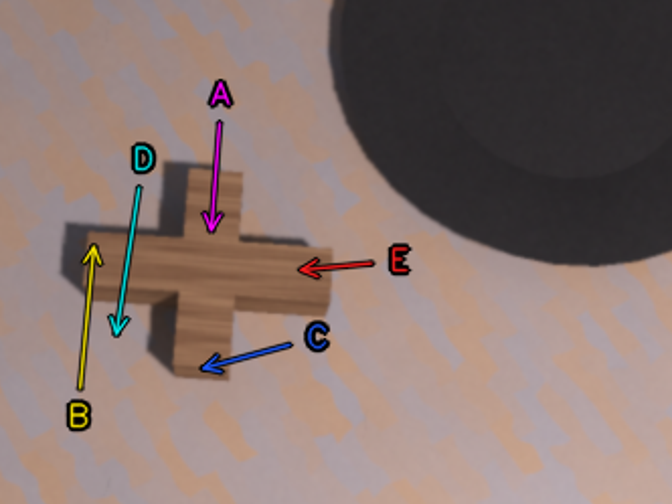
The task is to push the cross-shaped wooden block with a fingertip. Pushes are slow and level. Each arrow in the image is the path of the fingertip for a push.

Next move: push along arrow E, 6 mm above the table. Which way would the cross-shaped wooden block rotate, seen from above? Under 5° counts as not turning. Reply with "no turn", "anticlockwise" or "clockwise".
no turn

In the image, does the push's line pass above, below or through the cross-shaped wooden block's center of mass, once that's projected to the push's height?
Through it

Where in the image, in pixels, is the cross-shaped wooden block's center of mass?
(209, 275)

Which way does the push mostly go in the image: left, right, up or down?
left
